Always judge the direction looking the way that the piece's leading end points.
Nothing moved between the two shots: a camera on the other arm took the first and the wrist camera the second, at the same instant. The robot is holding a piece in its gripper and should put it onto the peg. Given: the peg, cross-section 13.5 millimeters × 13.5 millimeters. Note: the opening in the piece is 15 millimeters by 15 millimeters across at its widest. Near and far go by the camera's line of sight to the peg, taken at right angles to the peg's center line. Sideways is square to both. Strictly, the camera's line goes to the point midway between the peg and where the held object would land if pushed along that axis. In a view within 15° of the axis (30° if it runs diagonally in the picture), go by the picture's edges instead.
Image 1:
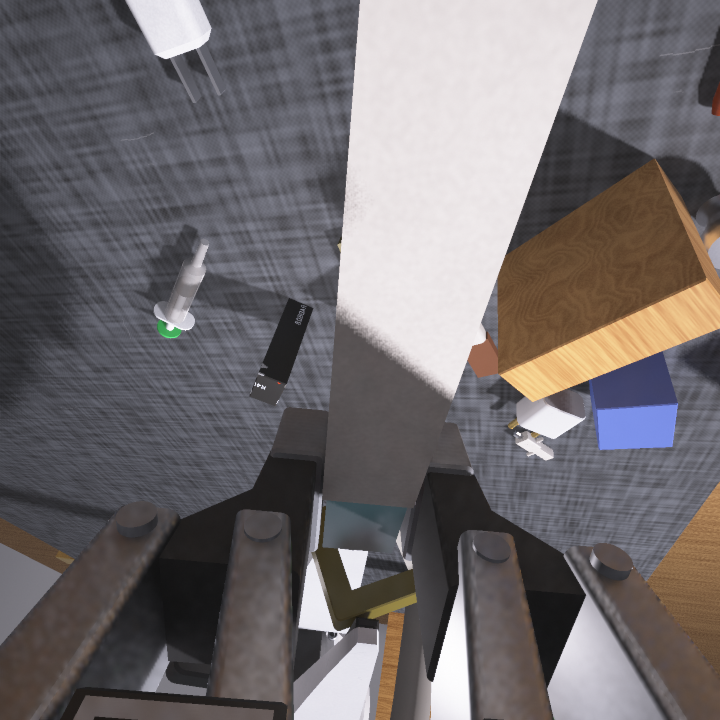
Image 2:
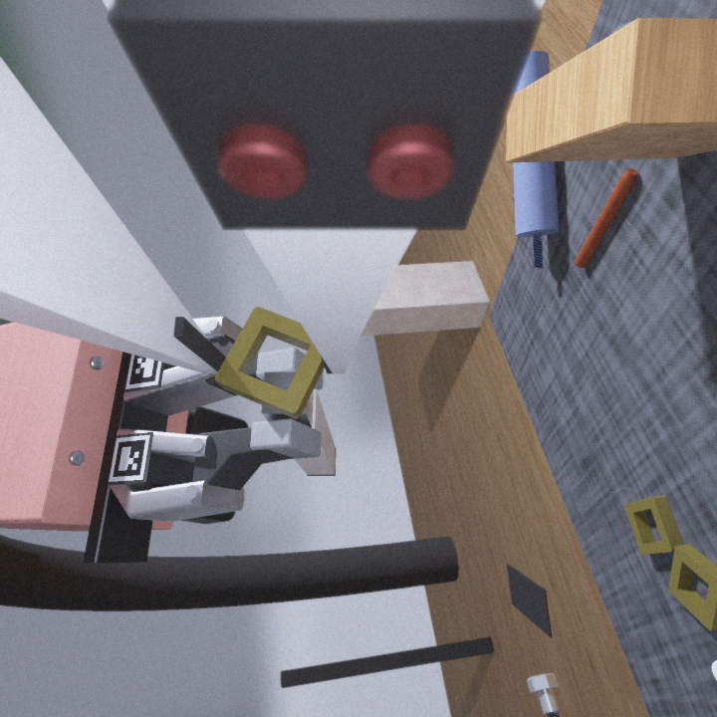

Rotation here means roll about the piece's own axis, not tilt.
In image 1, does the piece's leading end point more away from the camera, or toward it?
toward
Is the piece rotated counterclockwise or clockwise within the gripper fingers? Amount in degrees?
clockwise, 23 deg
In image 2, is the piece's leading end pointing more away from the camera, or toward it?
away
